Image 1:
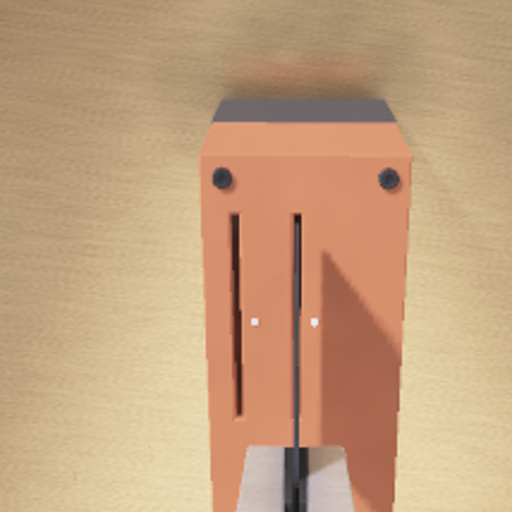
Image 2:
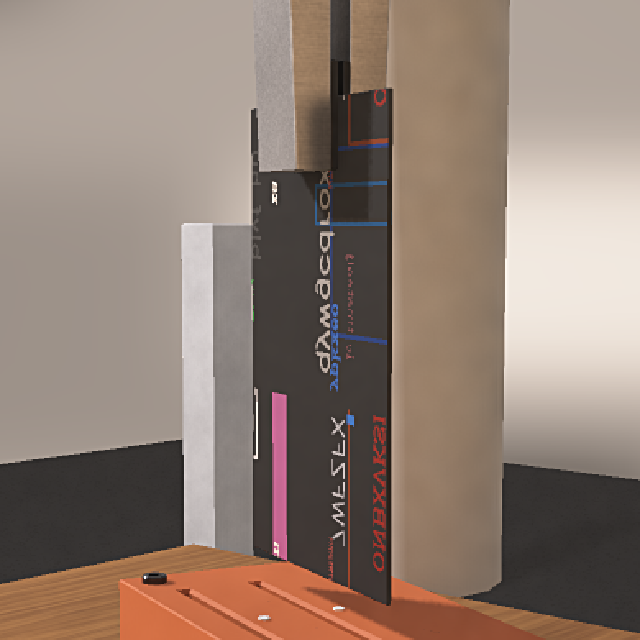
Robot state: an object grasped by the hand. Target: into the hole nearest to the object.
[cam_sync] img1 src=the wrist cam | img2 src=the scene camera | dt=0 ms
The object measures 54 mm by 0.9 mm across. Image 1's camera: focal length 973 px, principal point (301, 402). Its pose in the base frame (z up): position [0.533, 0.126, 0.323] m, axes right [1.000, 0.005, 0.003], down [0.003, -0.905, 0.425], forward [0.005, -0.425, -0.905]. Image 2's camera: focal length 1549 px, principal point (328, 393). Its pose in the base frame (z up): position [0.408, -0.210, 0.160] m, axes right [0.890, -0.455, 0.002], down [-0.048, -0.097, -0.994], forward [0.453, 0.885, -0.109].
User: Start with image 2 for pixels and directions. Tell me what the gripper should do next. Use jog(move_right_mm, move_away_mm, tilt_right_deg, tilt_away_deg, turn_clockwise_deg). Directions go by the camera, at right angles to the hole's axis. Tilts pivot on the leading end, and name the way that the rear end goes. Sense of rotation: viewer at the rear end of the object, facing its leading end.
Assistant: jog(0.1, -0.4, 0, 0, 0)
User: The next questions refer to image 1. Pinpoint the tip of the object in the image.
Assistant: (297, 330)
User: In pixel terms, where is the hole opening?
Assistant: (297, 321)
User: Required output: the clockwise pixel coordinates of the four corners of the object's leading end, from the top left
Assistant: (295, 229), (299, 229), (298, 423), (295, 423)
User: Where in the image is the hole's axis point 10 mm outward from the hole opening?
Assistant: (297, 335)
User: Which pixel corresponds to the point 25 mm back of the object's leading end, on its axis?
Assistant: (296, 370)
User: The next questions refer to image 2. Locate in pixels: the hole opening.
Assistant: (317, 612)
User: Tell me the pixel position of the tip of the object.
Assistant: (316, 573)
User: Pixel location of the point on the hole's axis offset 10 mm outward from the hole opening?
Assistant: (317, 559)
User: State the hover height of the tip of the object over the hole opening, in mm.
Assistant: 7.2 mm
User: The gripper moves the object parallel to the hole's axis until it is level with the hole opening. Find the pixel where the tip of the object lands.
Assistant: (316, 612)
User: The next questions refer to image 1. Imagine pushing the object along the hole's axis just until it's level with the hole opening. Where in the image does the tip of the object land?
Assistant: (297, 320)
